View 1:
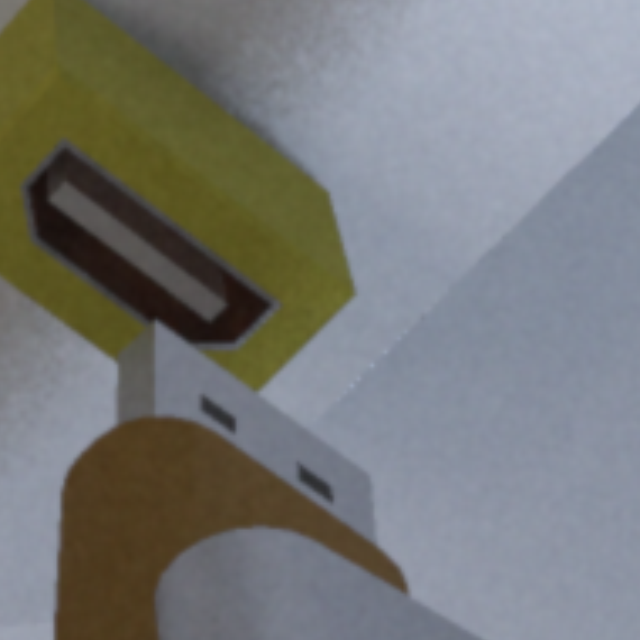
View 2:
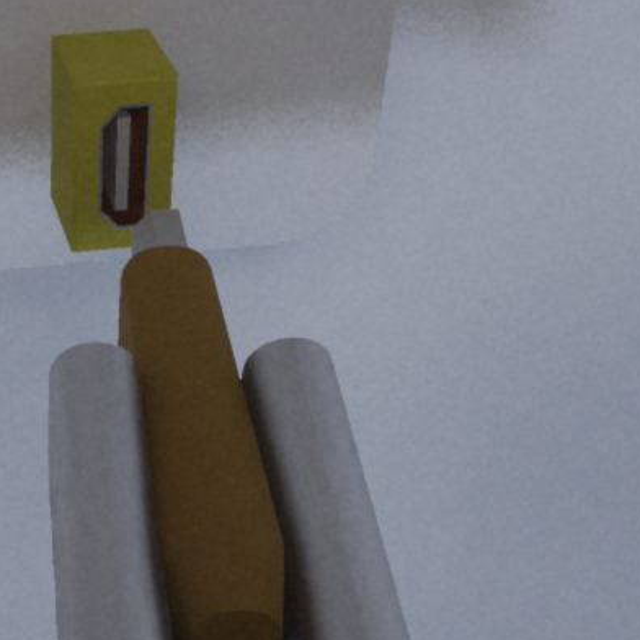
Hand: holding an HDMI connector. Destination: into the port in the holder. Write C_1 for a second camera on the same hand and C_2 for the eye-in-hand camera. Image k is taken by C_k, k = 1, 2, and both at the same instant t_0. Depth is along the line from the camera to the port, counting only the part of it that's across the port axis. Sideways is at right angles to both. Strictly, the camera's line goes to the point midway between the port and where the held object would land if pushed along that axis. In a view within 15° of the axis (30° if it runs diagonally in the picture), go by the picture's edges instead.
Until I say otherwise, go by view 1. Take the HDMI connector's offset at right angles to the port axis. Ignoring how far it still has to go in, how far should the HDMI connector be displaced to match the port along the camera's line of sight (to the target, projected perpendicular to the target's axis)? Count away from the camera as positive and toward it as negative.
-4 mm
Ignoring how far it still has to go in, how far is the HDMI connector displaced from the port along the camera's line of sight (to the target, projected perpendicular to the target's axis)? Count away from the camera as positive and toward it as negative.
+4 mm
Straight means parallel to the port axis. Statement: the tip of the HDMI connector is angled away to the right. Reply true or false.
true
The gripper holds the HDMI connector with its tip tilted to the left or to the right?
The tip is tilted to the right.
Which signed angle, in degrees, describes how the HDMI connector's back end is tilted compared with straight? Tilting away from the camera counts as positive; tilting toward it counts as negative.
+7°
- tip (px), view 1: (233, 423)
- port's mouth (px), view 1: (139, 259)
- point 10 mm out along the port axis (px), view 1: (149, 348)
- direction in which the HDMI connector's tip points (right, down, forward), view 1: [0.09, -0.59, 0.80]
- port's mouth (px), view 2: (124, 168)
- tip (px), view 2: (152, 267)
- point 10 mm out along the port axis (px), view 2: (146, 213)
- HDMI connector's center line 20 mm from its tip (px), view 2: (177, 392)
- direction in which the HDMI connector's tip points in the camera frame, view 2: [-0.02, -0.55, 0.84]
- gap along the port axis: 0.012 m
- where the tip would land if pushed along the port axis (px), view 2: (125, 208)
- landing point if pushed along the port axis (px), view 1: (213, 309)
